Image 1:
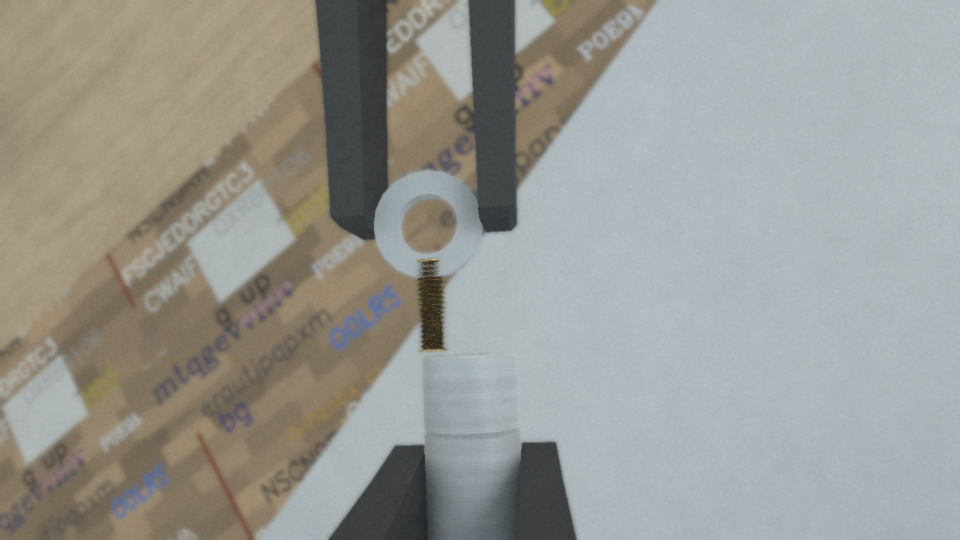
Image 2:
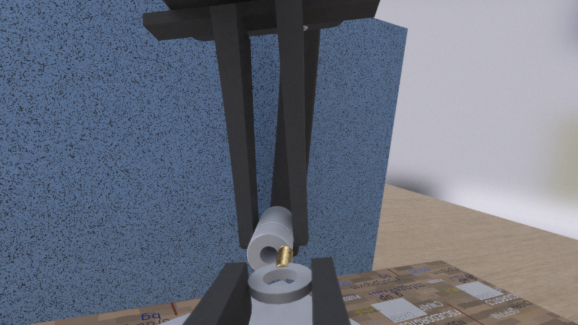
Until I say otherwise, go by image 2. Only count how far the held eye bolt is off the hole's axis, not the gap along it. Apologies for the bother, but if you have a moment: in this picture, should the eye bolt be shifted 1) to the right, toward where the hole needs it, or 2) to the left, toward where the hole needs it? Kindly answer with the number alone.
2
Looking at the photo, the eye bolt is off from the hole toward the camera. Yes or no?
Yes
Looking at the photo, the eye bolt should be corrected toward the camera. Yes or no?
No
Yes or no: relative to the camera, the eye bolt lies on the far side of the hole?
No
